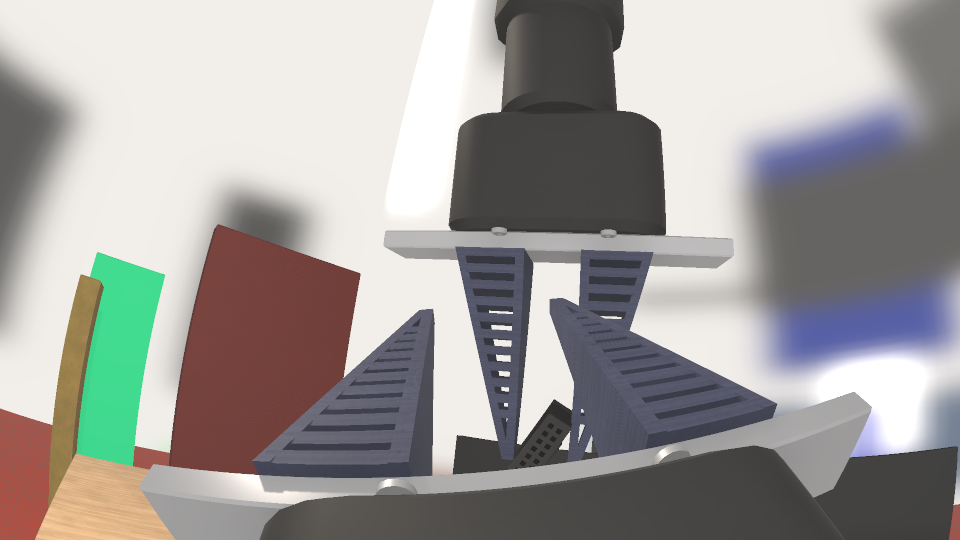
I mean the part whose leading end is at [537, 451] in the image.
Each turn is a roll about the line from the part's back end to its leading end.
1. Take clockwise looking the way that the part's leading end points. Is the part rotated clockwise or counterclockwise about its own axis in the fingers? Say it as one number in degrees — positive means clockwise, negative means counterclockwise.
-30
